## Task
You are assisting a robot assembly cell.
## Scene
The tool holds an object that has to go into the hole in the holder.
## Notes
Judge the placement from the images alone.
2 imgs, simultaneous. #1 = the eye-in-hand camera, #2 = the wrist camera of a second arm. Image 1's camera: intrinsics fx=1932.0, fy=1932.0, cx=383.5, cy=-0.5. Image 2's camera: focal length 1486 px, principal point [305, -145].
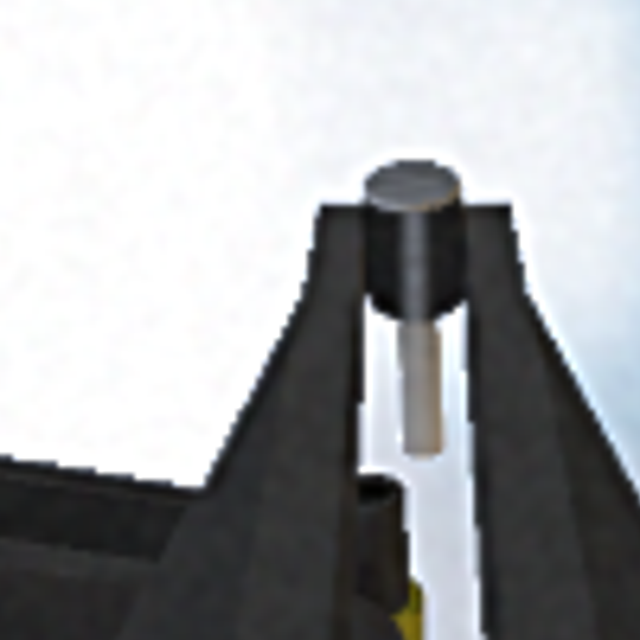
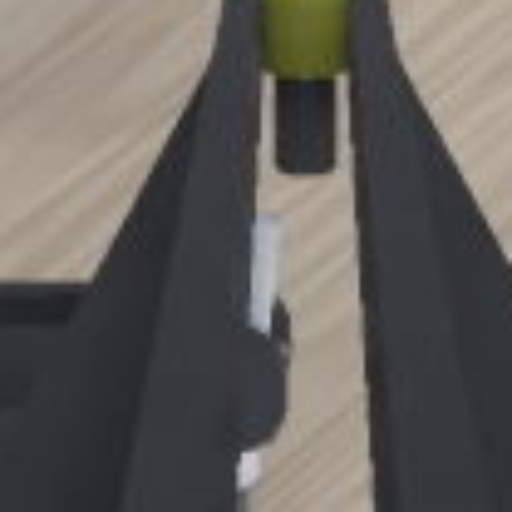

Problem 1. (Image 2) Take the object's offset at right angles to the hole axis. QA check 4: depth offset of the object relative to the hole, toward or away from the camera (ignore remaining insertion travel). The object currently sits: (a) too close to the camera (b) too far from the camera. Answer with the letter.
b
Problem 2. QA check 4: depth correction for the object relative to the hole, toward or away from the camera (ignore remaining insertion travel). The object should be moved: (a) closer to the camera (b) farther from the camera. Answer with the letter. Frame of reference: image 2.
a
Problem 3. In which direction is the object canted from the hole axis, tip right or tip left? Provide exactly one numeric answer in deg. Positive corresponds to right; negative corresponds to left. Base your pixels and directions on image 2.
6.4
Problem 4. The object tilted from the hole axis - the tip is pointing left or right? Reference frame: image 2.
Right
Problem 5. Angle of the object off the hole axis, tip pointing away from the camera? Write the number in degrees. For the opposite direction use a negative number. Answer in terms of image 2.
0.1
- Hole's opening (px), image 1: [368, 490]
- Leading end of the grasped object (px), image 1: [423, 448]
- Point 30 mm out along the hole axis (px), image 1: [356, 227]
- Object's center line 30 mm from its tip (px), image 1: [411, 188]
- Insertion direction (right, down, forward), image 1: [0.04, 0.95, 0.30]
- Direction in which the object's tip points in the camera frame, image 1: [0.05, 0.92, 0.40]
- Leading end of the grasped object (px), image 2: [266, 212]
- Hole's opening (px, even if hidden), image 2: [305, 168]
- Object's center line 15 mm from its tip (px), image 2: [253, 322]
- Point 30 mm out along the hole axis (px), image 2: [305, 394]
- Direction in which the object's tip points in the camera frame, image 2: [0.11, -0.99, -0.09]
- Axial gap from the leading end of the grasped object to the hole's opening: 7.9 mm
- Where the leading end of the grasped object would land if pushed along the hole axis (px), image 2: [265, 154]
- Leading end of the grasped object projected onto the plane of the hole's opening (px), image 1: [425, 517]
